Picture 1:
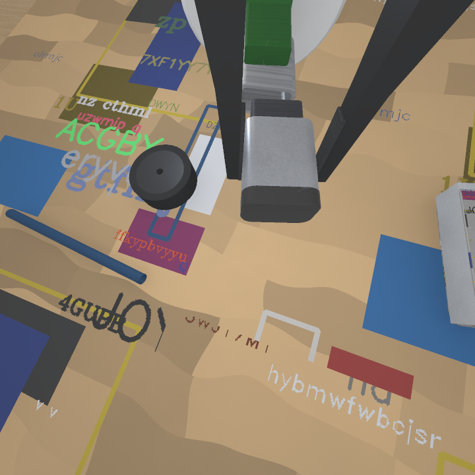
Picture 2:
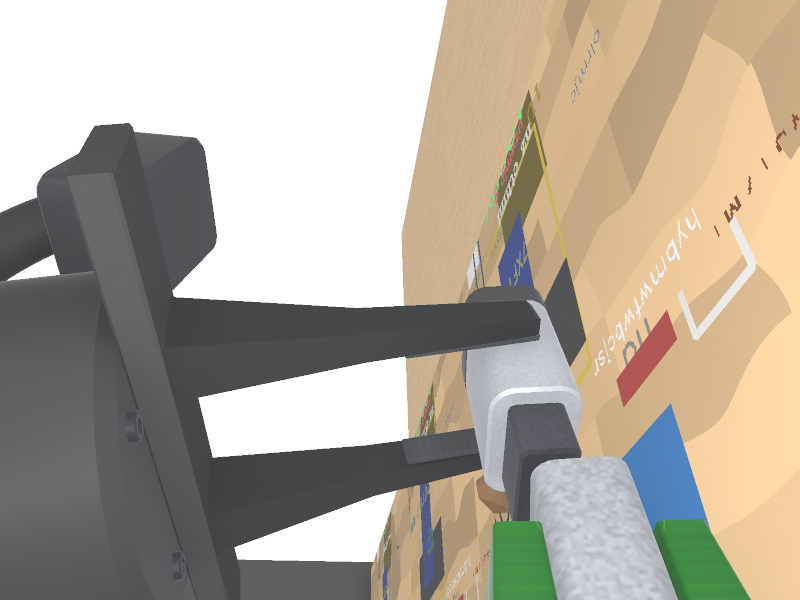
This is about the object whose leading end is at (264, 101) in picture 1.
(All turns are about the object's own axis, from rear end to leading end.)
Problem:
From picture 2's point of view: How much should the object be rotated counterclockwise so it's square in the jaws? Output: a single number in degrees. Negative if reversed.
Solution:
-5
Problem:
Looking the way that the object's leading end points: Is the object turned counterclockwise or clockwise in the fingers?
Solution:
Counterclockwise
